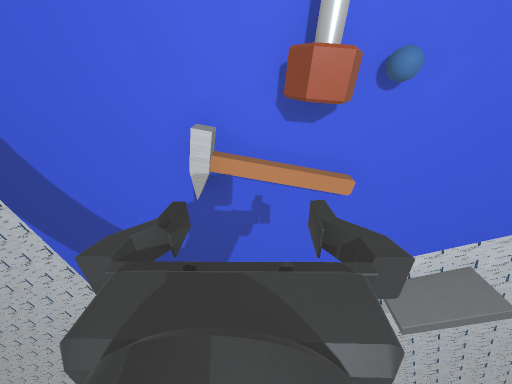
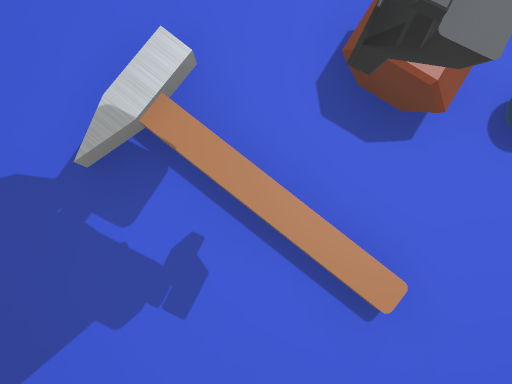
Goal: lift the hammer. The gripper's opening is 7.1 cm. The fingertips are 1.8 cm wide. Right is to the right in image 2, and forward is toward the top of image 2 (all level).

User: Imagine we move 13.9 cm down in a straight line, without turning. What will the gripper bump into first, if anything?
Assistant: Nothing
